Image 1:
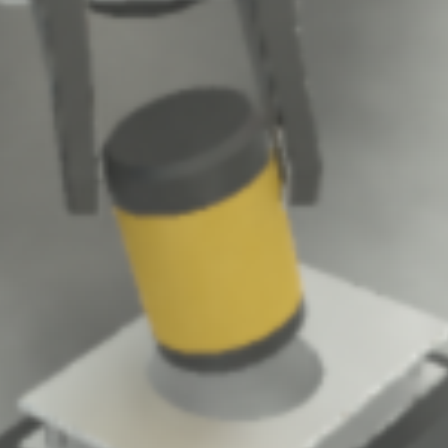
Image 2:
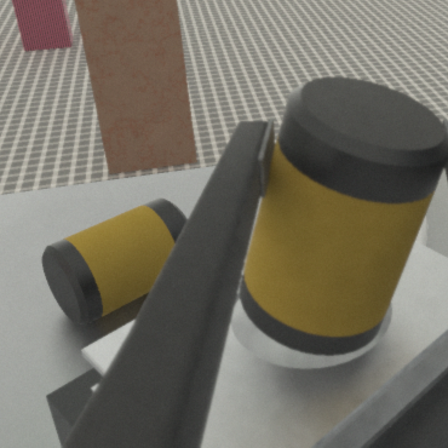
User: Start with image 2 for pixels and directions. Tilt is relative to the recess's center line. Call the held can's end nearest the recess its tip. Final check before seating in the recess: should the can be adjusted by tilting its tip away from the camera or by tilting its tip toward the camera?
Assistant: It should be adjusted by tilting its tip 2° toward the camera.
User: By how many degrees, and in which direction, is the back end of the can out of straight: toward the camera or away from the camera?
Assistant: 2°, toward the camera
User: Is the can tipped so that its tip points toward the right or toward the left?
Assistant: Its tip points toward the left.
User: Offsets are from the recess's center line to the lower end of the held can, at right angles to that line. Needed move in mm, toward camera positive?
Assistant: -5.4 mm
